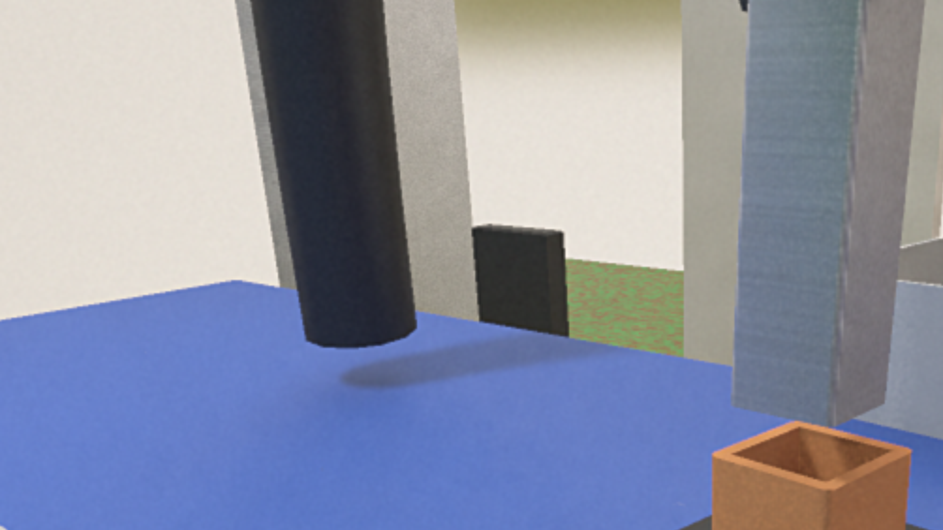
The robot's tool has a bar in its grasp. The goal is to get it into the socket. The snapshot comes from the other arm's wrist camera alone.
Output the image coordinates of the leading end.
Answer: (808, 403)
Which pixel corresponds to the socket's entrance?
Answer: (811, 452)
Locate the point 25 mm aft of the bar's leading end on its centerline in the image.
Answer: (818, 256)
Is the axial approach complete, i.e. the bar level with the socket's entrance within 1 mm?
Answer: no
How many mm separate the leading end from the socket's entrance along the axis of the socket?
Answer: 11 mm
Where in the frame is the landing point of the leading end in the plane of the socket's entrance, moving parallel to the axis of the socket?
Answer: (805, 461)
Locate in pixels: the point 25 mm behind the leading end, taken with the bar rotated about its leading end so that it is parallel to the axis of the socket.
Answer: (814, 256)
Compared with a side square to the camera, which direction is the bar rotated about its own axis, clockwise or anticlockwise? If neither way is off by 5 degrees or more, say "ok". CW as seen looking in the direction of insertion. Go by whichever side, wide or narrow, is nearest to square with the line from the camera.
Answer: clockwise
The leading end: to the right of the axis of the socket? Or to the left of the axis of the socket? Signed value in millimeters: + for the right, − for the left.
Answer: -1
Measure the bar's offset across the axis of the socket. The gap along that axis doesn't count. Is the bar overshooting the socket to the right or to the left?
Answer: left
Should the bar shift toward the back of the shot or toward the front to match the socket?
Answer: Toward the back
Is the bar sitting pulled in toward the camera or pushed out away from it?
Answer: Pulled in toward the camera, 5 mm.
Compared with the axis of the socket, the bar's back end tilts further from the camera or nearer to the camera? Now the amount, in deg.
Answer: 1 degree further
